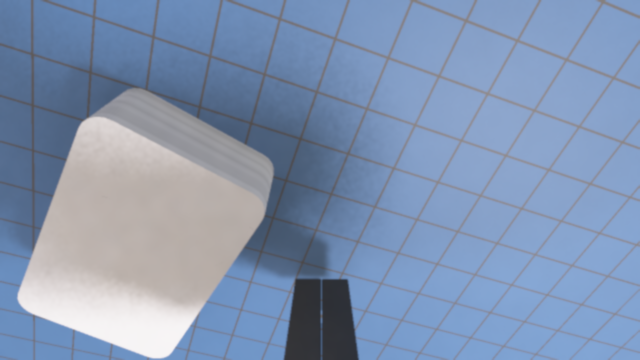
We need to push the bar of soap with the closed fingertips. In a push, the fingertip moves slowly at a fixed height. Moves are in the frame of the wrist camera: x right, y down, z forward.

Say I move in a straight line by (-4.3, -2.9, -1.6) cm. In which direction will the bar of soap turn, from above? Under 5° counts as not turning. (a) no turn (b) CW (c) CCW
c
